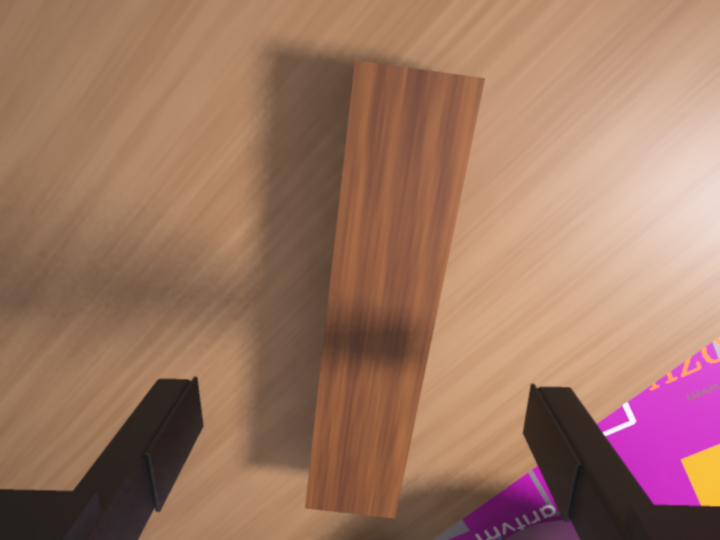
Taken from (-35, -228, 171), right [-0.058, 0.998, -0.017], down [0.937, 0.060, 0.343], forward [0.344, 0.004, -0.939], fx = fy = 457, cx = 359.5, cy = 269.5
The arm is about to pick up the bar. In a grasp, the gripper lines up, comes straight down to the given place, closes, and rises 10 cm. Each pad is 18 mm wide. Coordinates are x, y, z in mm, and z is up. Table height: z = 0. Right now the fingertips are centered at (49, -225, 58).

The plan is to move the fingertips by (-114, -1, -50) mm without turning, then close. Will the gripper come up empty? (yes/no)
yes

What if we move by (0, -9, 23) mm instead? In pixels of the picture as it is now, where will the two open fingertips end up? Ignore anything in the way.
(134, 455) and (521, 464)

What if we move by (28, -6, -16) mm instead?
(204, 440) and (479, 446)

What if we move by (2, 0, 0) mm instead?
(201, 406) and (525, 413)

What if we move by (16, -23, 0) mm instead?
(130, 440) and (442, 447)
